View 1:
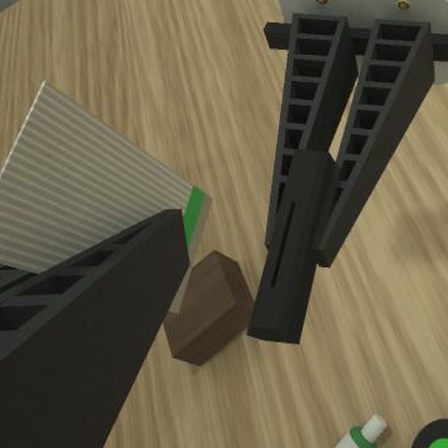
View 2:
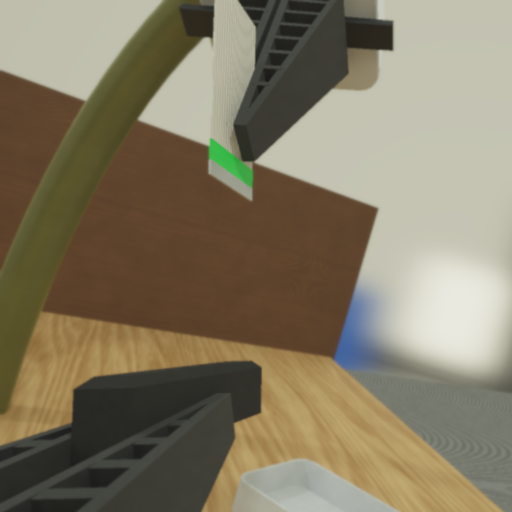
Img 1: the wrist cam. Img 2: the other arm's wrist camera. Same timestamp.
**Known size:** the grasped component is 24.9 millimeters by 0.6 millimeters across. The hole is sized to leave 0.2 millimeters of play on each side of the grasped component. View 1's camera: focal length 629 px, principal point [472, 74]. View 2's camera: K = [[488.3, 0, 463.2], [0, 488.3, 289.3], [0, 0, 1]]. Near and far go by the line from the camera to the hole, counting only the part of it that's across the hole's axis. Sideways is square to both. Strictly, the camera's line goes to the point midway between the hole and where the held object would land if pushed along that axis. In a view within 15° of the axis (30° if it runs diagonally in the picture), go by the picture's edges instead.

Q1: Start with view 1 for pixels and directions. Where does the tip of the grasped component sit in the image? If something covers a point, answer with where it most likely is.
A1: [195, 253]

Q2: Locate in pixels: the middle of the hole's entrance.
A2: [283, 243]

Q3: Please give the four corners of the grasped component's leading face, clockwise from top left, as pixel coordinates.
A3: [209, 200], [212, 200], [179, 311], [176, 310]

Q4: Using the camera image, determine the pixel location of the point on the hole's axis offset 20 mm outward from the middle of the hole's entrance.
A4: [260, 225]

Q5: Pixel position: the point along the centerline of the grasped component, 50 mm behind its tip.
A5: [50, 182]

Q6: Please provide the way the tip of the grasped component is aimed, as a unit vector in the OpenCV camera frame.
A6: [0.04, 0.46, 0.88]

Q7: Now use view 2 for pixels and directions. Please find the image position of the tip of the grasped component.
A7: [232, 188]

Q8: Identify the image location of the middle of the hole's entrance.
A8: [199, 366]

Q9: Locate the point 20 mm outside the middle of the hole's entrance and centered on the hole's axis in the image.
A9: [201, 287]

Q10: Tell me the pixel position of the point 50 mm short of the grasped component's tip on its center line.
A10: [236, 29]

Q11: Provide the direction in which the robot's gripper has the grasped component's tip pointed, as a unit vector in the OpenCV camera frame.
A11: [0.03, 0.99, -0.11]

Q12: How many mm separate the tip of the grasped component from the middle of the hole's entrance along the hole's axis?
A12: 50.7 mm

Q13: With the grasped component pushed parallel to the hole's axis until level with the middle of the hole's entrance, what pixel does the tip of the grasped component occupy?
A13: [229, 362]

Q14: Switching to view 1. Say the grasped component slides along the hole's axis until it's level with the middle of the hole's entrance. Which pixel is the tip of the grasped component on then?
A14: [269, 294]

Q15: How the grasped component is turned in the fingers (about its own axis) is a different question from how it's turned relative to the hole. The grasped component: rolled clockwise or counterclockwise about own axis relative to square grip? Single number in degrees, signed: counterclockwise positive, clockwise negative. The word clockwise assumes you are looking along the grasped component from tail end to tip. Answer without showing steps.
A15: -8

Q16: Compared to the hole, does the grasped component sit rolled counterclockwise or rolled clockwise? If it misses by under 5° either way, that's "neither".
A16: neither

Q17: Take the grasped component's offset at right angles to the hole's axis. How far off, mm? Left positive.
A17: 1.8 mm

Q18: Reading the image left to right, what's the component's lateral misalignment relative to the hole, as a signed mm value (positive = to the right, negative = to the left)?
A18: -1.8 mm

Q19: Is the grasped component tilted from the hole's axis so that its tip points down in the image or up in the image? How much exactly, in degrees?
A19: up, 1°

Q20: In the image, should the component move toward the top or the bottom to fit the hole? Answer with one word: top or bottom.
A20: top

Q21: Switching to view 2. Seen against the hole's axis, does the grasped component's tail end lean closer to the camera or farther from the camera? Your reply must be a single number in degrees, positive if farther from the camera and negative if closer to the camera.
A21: 1

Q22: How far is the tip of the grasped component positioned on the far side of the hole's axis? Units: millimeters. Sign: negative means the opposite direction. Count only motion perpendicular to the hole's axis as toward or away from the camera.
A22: 13.1

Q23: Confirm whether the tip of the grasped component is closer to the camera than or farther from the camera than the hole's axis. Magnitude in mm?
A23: farther, 13.1 mm
